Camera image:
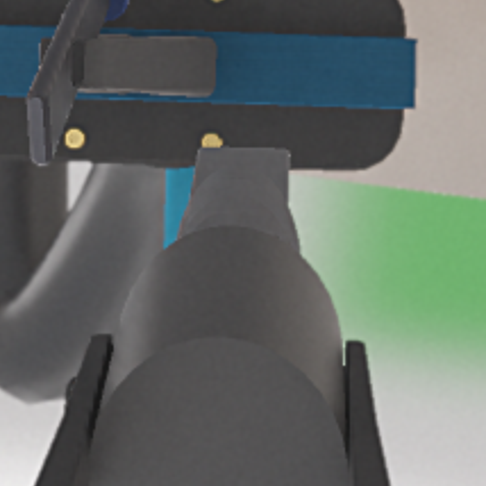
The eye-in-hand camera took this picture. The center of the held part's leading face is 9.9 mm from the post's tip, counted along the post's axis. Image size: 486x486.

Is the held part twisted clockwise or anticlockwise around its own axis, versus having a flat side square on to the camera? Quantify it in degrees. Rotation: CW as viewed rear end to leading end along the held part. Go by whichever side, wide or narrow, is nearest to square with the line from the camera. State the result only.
anticlockwise, 4.1°
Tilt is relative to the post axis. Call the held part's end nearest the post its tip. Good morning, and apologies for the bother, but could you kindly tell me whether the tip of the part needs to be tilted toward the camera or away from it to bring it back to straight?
Toward
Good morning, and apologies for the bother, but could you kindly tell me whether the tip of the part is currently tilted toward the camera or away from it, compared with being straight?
Away
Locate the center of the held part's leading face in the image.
[243, 218]
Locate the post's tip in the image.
[38, 131]
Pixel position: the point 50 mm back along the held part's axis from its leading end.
[221, 446]
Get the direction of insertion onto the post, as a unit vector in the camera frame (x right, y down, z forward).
[0.02, -0.39, 0.92]
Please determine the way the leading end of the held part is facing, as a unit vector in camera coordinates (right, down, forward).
[0.00, -0.31, 0.95]
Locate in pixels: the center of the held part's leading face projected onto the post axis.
[23, 166]
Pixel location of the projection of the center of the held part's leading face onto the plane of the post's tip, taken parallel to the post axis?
[247, 180]
